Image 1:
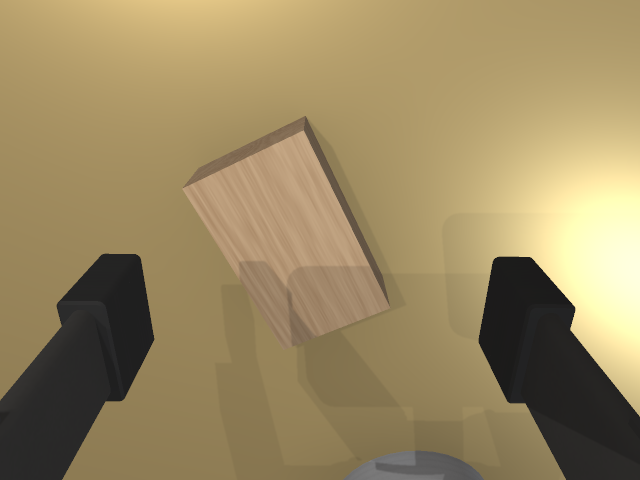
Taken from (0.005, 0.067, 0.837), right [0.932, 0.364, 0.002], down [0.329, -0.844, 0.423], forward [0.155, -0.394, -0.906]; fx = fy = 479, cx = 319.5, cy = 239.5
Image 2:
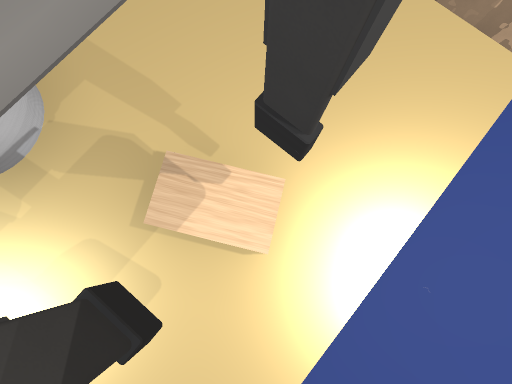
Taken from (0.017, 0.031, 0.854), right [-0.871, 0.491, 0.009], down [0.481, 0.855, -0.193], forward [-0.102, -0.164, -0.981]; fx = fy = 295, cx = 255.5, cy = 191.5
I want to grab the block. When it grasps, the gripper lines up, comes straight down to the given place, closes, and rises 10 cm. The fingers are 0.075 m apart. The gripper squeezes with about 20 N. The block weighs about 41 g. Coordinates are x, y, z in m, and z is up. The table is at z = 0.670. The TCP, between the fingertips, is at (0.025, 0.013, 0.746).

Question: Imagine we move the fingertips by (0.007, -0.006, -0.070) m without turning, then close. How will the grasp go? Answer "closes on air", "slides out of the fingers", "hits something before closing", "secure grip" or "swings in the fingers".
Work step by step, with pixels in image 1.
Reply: Open fingertips: (225, 216) and (432, 217)
Their height above the table: 0.006 m
Way in: a finger hits the block at (212, 205).
Answer: hits something before closing
